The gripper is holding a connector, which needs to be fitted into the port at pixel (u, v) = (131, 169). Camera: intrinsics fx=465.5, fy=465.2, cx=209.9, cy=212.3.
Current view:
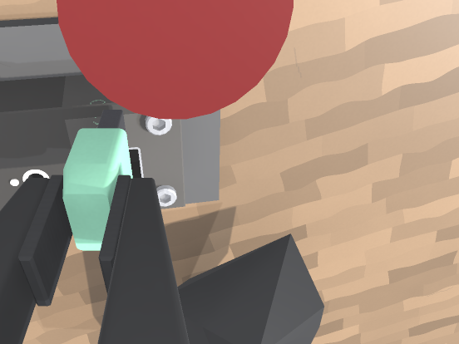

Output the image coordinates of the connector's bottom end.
(116, 132)

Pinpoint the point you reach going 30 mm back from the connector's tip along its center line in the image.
(92, 220)

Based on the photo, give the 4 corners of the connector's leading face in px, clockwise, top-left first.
(102, 109), (122, 109), (129, 153), (110, 153)

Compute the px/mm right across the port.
4.0

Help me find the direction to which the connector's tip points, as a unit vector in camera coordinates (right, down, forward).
[0.00, -0.67, 0.74]

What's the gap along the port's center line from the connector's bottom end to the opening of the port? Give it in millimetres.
1.8 mm

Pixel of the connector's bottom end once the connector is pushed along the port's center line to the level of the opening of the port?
(116, 128)

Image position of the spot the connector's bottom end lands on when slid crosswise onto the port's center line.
(131, 174)

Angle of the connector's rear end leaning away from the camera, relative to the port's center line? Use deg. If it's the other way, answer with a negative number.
1

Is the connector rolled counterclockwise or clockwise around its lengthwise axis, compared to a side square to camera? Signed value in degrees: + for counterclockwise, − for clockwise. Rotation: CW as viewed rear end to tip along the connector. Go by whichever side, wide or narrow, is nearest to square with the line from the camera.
20

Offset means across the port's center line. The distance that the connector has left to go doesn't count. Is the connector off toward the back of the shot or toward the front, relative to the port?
Toward the front

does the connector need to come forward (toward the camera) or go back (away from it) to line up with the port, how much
back, 12.3 mm

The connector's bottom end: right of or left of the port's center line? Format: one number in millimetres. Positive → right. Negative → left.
-2.9
